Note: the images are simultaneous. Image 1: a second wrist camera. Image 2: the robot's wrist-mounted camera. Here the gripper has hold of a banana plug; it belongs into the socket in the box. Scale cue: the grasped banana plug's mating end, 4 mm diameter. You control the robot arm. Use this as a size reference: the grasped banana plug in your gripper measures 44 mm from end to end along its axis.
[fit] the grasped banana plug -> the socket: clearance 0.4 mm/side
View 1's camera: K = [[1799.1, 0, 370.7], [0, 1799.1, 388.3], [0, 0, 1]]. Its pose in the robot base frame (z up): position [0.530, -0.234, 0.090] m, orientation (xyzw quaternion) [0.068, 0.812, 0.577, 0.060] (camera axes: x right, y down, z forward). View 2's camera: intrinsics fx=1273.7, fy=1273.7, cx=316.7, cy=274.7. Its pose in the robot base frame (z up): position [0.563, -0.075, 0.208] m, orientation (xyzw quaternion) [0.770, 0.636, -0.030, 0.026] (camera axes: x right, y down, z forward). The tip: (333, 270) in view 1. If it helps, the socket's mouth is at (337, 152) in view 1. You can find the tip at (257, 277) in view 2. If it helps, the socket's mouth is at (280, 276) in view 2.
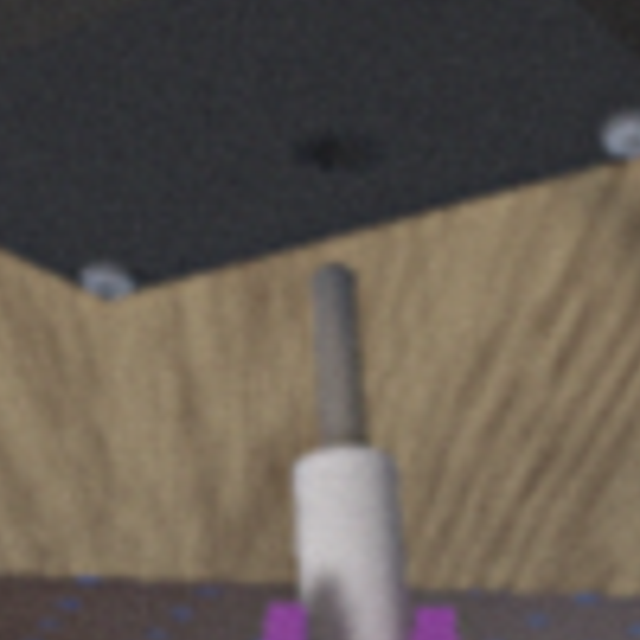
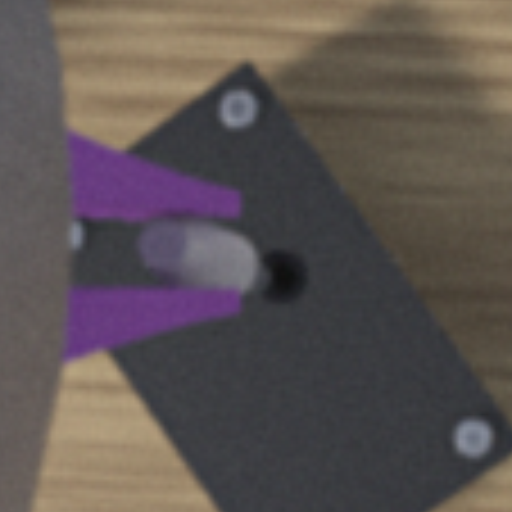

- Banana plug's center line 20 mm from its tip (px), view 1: (348, 491)
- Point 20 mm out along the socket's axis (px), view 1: (331, 368)
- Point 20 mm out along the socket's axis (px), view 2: (264, 277)
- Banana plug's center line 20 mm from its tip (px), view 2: (220, 264)
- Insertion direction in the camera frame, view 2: [0.08, 0.00, 1.00]
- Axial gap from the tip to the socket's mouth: 12.0 mm
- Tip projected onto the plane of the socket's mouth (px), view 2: (267, 277)
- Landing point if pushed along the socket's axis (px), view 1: (337, 142)
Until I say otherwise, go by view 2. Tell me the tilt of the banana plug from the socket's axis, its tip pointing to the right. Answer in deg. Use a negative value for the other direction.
+6
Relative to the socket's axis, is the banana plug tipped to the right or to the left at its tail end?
Left
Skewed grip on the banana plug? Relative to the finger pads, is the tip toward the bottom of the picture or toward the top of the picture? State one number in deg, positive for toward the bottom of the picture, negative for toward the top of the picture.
+5
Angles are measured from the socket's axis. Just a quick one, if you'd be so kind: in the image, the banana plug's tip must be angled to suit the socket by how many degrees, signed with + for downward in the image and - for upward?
-5°
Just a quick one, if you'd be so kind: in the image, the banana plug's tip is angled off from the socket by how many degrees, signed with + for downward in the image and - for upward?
+5°
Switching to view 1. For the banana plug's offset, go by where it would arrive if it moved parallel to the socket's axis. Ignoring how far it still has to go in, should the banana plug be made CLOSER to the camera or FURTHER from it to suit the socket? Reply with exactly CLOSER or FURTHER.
FURTHER
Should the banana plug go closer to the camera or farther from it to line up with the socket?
Farther
